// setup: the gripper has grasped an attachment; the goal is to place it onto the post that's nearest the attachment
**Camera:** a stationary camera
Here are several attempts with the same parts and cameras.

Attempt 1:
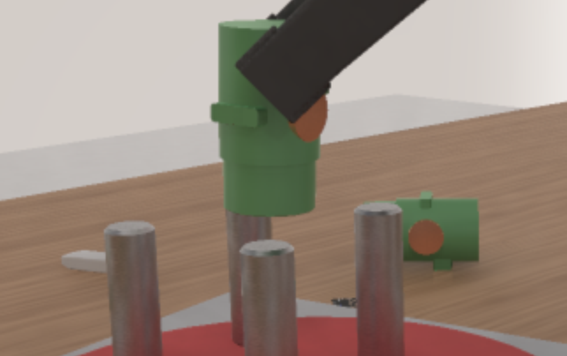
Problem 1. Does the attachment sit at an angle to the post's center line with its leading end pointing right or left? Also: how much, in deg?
Left, 3°
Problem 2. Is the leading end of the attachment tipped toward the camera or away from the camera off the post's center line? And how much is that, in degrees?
Away, 1°
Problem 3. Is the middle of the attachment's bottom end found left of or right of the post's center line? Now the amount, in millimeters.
Right, 1.4 mm
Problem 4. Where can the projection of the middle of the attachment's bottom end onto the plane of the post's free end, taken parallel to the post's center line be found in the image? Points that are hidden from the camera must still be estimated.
(271, 243)

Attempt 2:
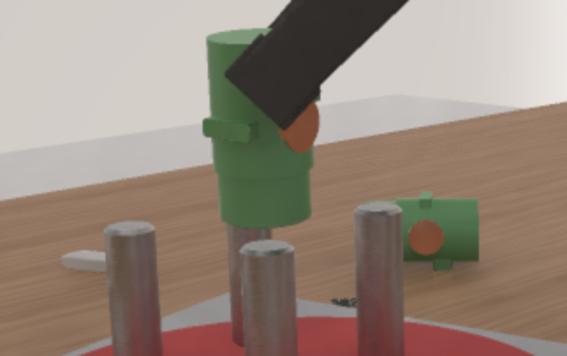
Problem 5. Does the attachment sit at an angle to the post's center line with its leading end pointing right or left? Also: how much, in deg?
0°
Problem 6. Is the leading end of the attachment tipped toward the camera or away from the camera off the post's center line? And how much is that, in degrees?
Away, 4°
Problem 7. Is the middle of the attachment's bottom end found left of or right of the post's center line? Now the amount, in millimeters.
Right, 0.1 mm
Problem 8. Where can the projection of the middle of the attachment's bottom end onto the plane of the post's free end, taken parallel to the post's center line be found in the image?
(267, 242)

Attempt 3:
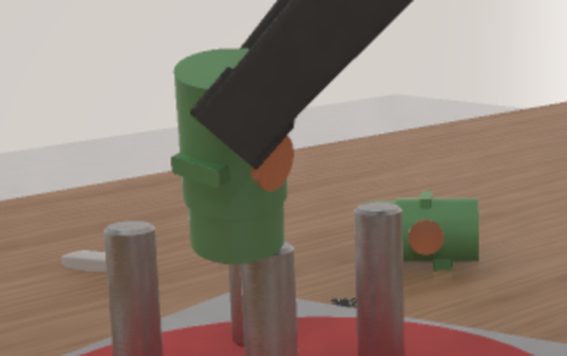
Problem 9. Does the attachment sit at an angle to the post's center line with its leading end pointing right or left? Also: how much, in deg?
0°
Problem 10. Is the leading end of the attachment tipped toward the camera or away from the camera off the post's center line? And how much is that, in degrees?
Away, 16°
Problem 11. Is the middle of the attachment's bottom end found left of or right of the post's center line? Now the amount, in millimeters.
Left, 8.7 mm
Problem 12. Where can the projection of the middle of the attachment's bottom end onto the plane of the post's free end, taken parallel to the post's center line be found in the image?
(238, 253)

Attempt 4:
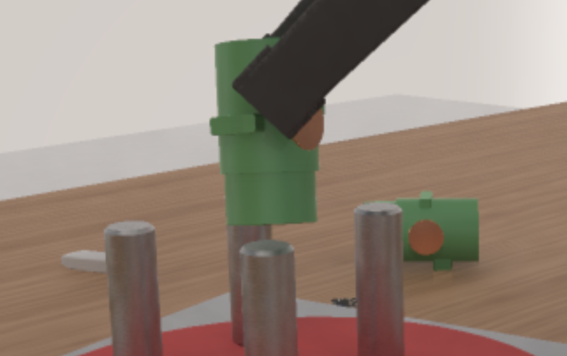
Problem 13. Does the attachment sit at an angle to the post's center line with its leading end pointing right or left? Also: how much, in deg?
0°
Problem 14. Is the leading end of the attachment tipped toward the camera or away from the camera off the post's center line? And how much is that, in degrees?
Toward, 12°
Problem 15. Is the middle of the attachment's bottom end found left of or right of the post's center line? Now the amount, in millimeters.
Right, 2.0 mm
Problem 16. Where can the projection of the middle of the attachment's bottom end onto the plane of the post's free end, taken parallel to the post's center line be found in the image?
(272, 241)

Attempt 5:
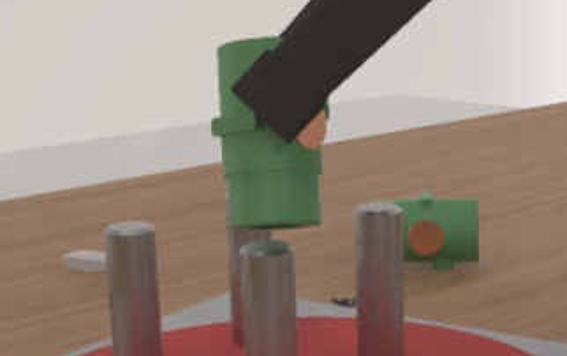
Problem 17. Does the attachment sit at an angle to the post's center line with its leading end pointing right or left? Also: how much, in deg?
Right, 1°
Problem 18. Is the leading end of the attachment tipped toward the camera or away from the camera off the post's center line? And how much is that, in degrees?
Toward, 18°
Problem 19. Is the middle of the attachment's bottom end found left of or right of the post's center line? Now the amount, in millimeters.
Right, 3.0 mm
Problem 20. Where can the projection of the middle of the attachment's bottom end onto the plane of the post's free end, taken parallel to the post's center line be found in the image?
(276, 245)

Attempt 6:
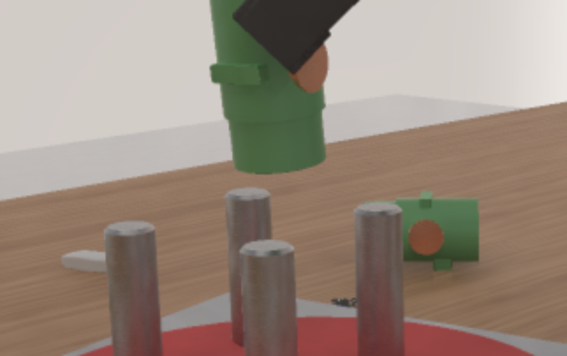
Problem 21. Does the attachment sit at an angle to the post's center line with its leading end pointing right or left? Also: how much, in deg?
Right, 4°
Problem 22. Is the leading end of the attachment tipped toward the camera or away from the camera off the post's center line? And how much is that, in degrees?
Away, 4°
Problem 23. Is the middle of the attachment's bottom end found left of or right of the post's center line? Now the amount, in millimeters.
Right, 5.2 mm
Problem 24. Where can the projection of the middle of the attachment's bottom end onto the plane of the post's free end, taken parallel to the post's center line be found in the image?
(283, 244)

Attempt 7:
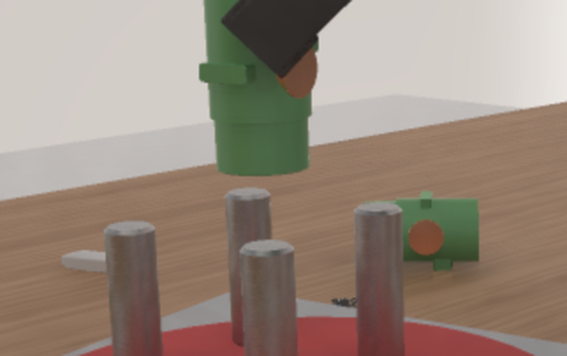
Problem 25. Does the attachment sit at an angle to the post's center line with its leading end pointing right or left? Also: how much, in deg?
0°
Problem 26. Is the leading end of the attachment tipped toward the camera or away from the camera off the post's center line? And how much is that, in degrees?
0°
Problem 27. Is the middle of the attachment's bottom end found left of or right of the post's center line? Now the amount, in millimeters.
0.0 mm
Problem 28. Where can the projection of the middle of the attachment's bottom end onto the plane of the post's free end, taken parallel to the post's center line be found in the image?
(266, 245)

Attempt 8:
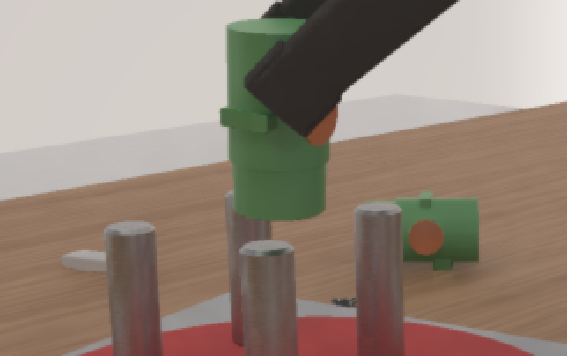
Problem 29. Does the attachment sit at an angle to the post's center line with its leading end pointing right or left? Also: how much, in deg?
Left, 2°
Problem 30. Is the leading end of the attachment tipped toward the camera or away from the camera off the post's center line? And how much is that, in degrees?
Away, 4°
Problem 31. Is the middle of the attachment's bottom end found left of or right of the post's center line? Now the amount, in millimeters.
Right, 4.5 mm
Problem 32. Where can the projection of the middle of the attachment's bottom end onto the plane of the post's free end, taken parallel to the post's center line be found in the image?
(281, 245)
